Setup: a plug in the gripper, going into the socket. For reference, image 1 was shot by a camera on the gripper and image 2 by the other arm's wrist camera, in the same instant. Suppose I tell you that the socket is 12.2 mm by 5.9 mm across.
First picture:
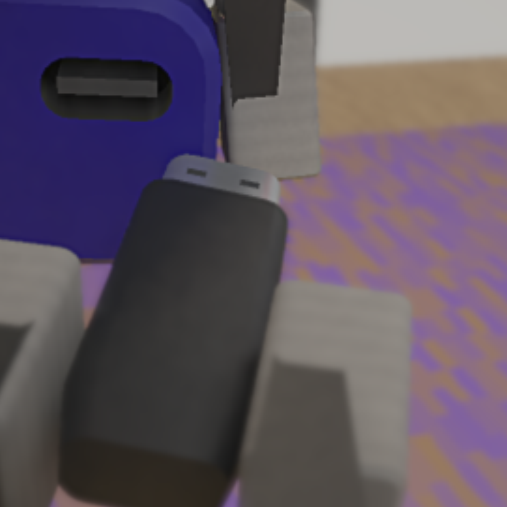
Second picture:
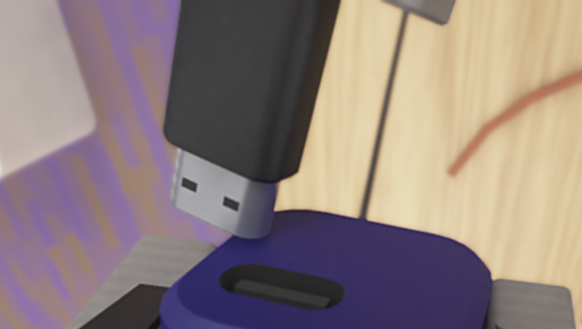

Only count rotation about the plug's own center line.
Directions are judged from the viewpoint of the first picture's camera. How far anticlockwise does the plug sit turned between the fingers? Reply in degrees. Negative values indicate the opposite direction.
-6.5
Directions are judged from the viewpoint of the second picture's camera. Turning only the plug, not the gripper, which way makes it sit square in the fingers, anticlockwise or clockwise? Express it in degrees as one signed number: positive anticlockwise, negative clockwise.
+6.5
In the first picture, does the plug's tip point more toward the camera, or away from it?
Away
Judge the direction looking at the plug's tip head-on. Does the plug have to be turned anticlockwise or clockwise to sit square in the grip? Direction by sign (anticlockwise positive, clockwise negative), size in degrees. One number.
-6.5
